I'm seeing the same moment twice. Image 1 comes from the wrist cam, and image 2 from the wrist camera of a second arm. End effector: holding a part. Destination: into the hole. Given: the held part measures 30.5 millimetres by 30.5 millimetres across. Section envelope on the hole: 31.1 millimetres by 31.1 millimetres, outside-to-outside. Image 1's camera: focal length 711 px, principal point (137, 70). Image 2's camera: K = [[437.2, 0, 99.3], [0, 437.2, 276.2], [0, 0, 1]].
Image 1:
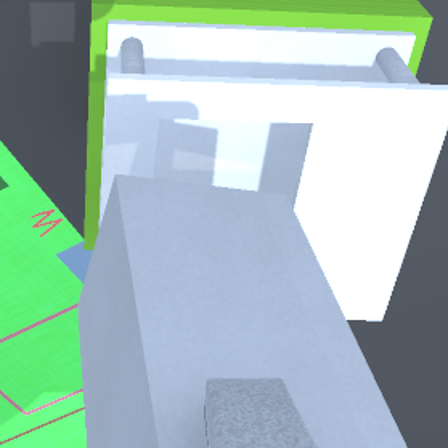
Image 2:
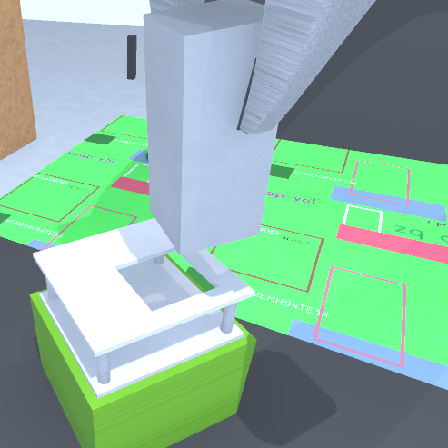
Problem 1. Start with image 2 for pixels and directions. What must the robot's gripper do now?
Tilt the part's tail end 4° to the right and 4° away from the viewer, pivoting on its leading end. Roll it 11° anticlockwise, as seen from its tail end. Move the part 12.0 mm to the left and 4.9 mm toward the viewer. Then slide it straight in.
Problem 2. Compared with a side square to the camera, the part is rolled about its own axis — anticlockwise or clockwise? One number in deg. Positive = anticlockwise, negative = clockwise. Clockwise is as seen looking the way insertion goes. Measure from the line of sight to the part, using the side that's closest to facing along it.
27
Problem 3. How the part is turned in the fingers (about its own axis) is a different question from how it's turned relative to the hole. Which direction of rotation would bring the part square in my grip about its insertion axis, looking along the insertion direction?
Counterclockwise
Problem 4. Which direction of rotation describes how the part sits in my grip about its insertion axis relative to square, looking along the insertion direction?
Clockwise
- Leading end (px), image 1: (179, 251)
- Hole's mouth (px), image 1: (226, 182)
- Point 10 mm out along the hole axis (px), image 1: (234, 214)
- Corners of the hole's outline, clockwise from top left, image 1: (158, 118), (313, 123), (287, 238), (148, 235)
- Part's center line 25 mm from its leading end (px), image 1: (208, 371)
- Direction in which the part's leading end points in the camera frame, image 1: [-0.12, -0.49, 0.86]
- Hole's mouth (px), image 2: (165, 276)
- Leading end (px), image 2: (201, 222)
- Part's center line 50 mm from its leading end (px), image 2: (209, 87)
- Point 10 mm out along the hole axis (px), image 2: (166, 256)
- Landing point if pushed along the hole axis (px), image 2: (195, 272)
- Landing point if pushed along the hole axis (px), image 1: (169, 167)
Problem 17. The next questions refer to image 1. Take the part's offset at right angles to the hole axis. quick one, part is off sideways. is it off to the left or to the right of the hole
to the left
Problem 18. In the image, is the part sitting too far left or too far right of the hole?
Left
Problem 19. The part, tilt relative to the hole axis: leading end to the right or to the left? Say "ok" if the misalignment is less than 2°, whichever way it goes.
Left
